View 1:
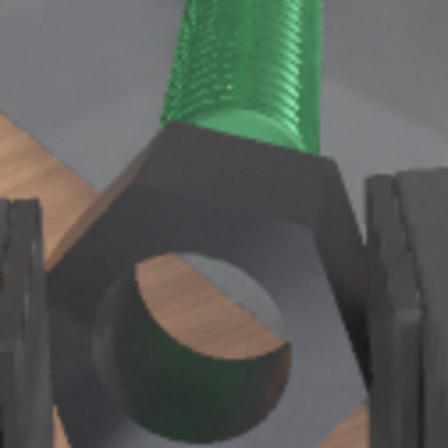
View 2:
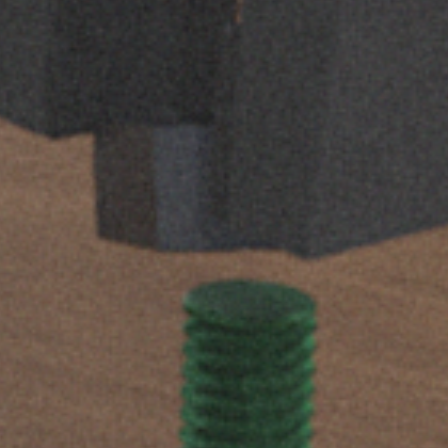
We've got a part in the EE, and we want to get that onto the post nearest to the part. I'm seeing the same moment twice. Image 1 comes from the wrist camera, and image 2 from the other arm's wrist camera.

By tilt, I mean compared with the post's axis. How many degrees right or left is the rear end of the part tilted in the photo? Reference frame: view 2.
4° left.
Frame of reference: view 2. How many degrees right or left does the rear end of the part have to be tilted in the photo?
4° right.
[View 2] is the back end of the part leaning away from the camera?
yes
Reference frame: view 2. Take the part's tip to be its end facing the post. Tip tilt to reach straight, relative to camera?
9° away from the camera.
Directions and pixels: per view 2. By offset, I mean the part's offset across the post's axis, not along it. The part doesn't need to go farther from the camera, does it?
Yes, it does.
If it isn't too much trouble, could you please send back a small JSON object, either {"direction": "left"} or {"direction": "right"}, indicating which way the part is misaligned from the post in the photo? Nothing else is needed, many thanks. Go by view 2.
{"direction": "left"}
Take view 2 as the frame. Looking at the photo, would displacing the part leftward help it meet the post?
No
